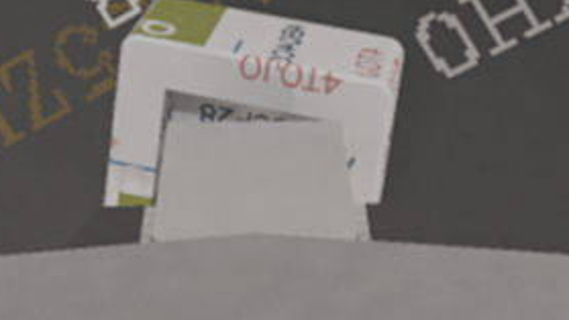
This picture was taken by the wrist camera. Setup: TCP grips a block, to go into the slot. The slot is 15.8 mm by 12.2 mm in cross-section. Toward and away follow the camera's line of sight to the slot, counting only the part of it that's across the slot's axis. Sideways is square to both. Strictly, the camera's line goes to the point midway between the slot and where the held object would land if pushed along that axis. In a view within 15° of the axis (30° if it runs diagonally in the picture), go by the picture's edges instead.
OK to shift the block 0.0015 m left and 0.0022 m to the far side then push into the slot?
Not yet. Swing the block's tail end 9° left and 6° to the far side, pivoting on its leading end. Turn it 8° clockwise, as seen from its tail end. Then make that move, and push it straight in.
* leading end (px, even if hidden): (254, 179)
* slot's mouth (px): (242, 166)
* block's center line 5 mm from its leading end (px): (254, 204)
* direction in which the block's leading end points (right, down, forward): [0.00, -0.20, 0.98]
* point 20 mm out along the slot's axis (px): (192, 278)
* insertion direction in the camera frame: [0.18, -0.23, 0.96]
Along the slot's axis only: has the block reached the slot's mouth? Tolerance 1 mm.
no
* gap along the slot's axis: 0.0054 m
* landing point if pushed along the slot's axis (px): (265, 153)
